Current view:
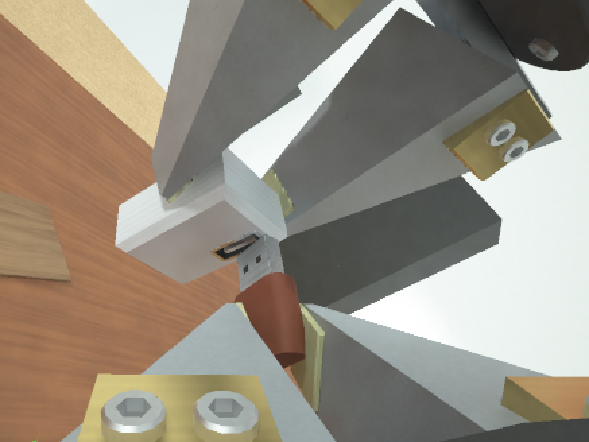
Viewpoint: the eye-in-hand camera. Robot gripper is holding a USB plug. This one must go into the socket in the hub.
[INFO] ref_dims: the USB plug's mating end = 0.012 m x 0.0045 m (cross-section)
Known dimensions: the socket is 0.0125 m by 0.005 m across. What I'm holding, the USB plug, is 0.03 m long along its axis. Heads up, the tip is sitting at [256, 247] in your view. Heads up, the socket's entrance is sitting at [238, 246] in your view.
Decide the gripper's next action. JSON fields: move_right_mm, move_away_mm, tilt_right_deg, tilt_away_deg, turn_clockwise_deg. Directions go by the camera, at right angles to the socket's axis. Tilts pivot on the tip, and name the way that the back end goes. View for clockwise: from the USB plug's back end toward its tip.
{"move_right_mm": -4.5, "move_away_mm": -1.2, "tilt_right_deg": 0, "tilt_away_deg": 0, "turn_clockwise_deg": 20}

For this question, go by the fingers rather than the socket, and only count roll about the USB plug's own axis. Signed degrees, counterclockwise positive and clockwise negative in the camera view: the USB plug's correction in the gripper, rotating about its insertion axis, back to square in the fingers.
28°

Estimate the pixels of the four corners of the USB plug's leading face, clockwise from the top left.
[236, 256], [264, 233], [278, 238], [249, 261]

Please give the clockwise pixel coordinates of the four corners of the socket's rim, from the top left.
[213, 252], [253, 233], [264, 241], [225, 259]

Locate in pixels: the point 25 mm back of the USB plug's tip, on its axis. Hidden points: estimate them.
[270, 341]

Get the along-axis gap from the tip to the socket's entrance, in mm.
0.1 mm

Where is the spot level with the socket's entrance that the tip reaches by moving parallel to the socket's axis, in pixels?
[256, 247]

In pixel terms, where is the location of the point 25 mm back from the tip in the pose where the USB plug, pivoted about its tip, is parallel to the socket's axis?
[270, 341]

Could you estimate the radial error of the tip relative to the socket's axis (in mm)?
4.6 mm
